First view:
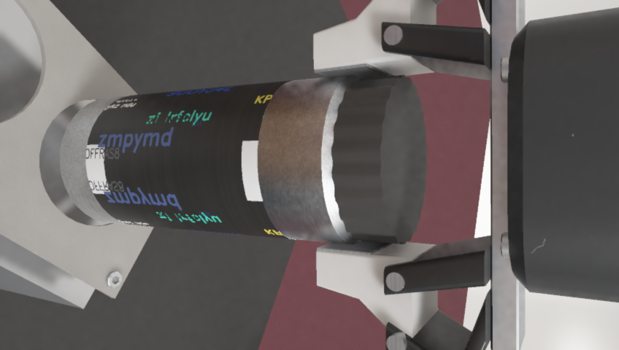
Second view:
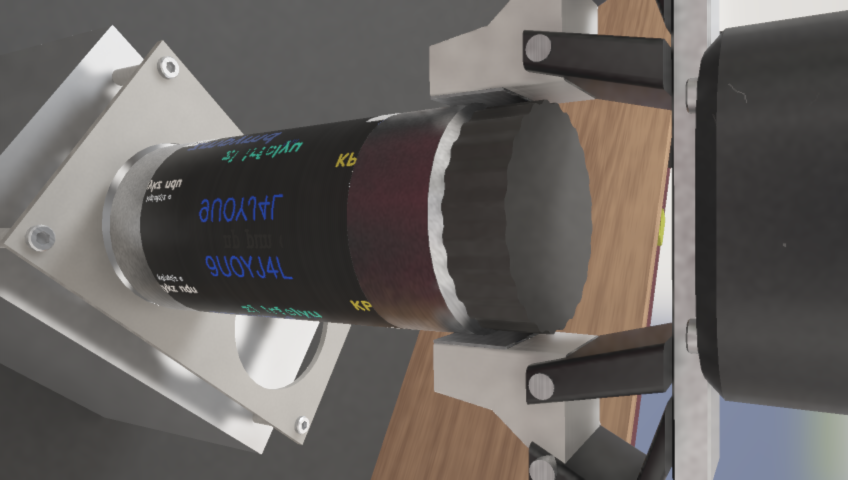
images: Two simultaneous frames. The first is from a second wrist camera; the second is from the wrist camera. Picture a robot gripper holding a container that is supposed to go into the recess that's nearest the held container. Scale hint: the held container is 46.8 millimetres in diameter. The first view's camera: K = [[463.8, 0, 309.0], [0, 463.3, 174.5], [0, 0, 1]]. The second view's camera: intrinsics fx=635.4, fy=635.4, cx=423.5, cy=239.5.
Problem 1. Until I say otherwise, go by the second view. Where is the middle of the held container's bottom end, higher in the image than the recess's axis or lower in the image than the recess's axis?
Lower
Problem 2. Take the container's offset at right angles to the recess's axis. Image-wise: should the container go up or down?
Up
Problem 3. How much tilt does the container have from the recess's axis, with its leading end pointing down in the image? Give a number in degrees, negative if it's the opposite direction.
0.7
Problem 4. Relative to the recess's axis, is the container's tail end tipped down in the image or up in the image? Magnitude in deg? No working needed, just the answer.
Up, 0.7 deg
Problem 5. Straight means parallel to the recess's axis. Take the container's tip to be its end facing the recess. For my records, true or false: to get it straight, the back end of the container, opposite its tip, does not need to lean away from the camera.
False
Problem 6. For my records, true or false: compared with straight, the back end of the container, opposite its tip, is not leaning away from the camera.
True
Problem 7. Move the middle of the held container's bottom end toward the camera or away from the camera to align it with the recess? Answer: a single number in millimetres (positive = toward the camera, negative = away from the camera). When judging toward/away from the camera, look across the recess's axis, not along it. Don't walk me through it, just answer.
-1.8
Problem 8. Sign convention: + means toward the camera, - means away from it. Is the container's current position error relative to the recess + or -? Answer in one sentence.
The error is +.
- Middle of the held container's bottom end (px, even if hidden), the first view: (114, 160)
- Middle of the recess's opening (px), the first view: (102, 162)
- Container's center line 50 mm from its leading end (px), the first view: (220, 160)
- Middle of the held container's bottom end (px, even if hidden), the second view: (183, 227)
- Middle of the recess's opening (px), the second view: (178, 225)
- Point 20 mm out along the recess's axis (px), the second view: (227, 224)
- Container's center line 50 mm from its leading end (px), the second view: (313, 224)
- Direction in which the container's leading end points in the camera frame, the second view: [-0.84, 0.01, 0.54]
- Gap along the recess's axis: 4.4 mm
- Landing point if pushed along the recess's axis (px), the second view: (173, 227)
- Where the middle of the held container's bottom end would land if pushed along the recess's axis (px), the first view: (106, 160)
